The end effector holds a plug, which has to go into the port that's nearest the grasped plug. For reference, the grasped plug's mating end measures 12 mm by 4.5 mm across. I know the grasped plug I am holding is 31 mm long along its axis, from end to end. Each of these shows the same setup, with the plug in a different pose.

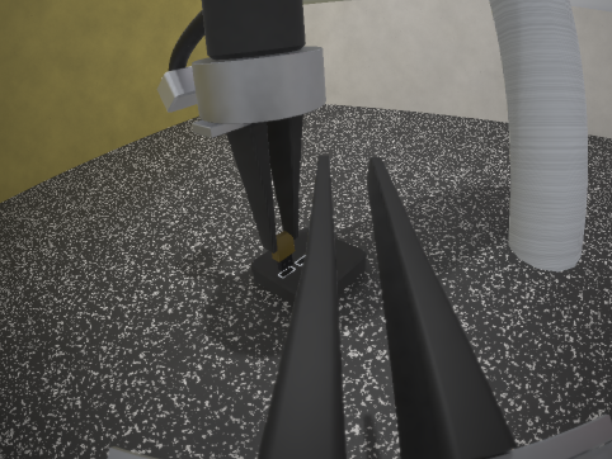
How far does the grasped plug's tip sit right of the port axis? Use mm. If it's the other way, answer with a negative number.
0.0
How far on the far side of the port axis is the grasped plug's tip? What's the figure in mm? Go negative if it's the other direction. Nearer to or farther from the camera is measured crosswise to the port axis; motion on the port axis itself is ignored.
0.0
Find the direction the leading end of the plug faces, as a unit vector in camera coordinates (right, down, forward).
[0.06, 0.92, 0.39]
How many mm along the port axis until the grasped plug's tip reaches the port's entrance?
5.1 mm

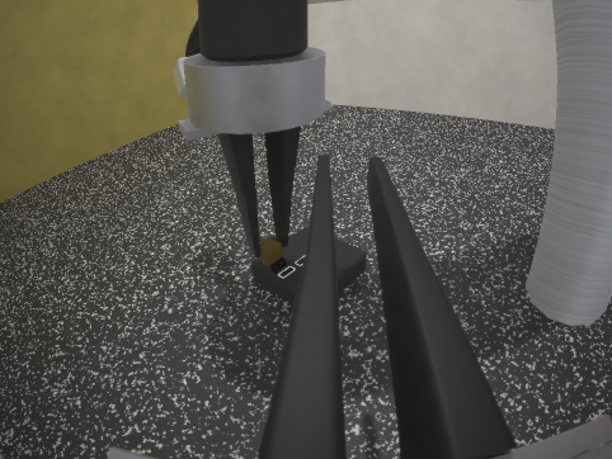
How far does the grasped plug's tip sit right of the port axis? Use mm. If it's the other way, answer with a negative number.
-4.6
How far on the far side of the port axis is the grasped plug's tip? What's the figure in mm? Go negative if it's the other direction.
-2.6
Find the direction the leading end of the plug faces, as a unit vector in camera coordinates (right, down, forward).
[0.25, 0.79, 0.56]
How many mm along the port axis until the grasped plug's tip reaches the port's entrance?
7.5 mm

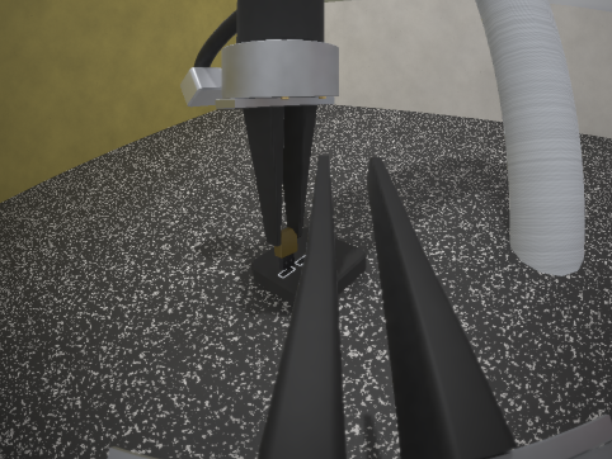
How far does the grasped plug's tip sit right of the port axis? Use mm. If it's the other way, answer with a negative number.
0.8
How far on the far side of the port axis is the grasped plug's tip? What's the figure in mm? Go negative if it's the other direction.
-4.4
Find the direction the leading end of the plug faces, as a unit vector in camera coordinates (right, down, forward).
[0.00, 0.98, 0.20]
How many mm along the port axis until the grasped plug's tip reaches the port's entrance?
8.3 mm

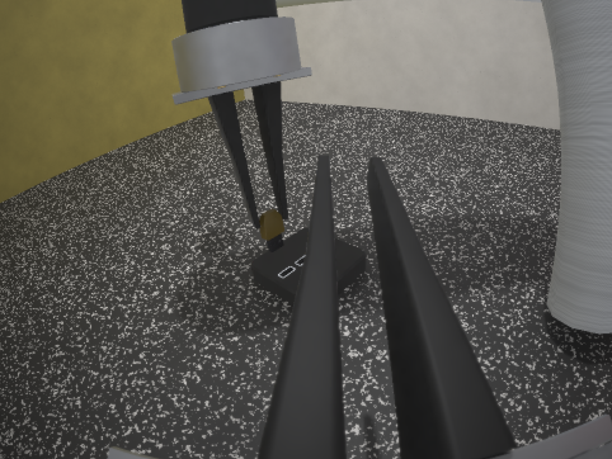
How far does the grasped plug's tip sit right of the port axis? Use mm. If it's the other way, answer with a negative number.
-4.8
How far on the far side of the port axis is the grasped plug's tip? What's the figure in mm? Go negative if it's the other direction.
2.7
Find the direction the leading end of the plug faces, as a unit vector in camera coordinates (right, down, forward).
[0.13, 0.94, 0.31]
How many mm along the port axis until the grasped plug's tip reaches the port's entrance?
22.5 mm

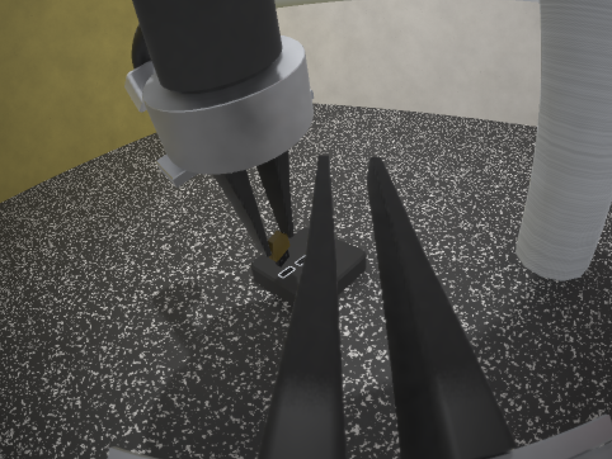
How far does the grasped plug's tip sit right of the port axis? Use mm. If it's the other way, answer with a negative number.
-1.3
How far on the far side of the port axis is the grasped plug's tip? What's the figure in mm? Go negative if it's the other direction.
-1.1
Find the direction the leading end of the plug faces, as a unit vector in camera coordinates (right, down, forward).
[0.10, 0.75, 0.66]
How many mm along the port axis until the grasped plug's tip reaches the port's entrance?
12.7 mm
